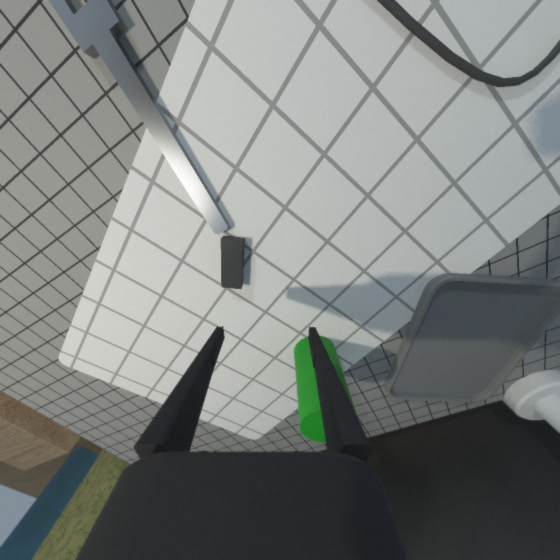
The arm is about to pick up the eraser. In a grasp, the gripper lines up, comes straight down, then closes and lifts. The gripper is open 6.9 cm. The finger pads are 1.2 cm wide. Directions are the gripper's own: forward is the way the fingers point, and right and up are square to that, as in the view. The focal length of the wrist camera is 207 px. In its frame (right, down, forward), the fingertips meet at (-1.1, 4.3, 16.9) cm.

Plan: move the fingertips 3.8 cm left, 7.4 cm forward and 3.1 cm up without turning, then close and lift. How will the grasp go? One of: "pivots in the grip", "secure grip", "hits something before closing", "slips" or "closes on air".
secure grip

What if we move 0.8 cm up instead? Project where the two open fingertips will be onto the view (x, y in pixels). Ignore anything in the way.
(223, 323) and (309, 324)

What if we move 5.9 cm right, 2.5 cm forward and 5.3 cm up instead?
(297, 260) and (381, 261)
